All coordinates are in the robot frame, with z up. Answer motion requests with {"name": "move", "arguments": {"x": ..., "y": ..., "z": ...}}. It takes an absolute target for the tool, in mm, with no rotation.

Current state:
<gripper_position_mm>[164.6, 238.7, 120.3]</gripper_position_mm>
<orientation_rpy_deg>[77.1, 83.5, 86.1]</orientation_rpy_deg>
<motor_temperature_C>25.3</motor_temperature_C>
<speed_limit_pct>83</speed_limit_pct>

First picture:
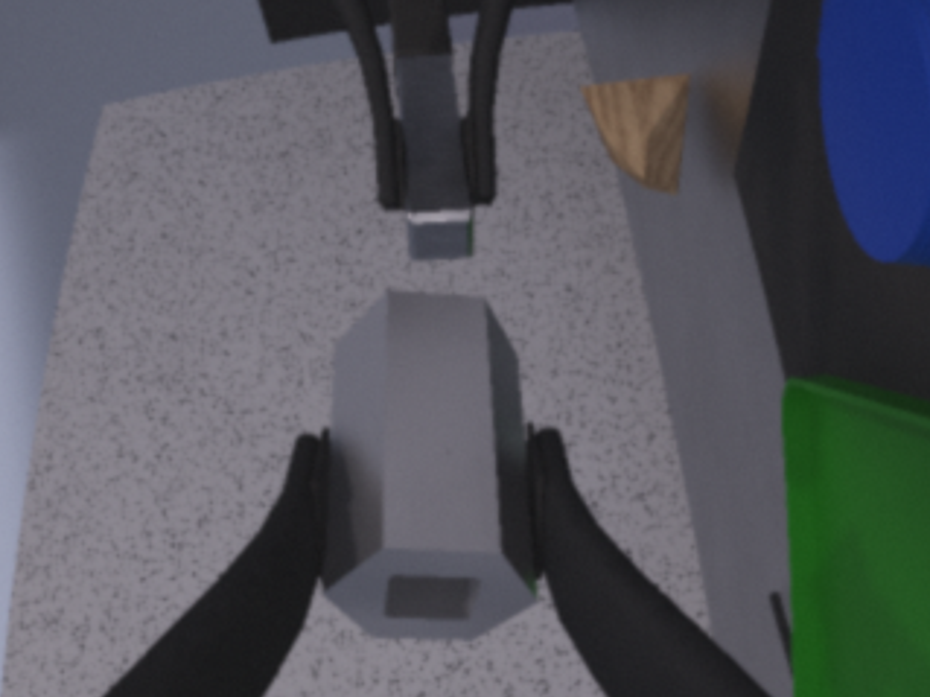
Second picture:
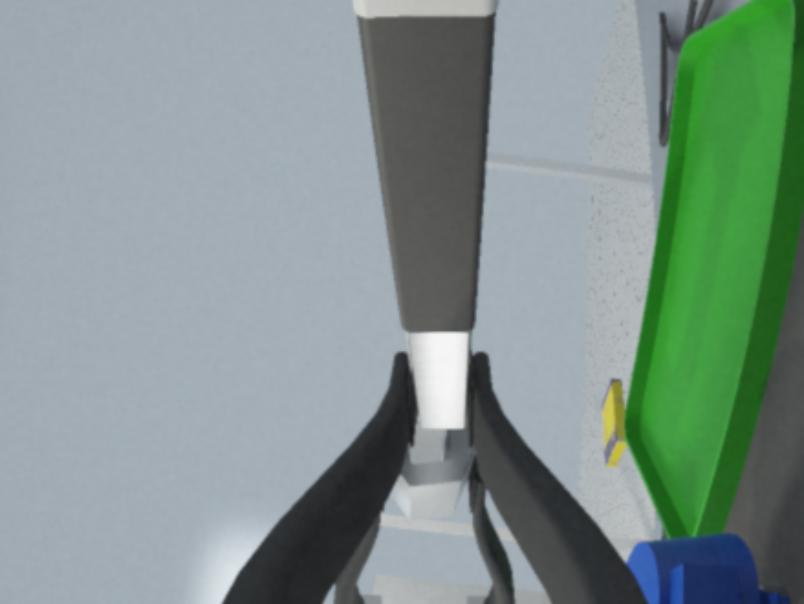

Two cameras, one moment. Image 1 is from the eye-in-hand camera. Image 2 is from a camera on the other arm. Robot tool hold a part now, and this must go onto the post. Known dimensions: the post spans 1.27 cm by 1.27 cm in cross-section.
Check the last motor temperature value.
25.3 C

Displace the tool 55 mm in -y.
{"name": "move", "arguments": {"x": 164.6, "y": 183.7, "z": 120.3}}
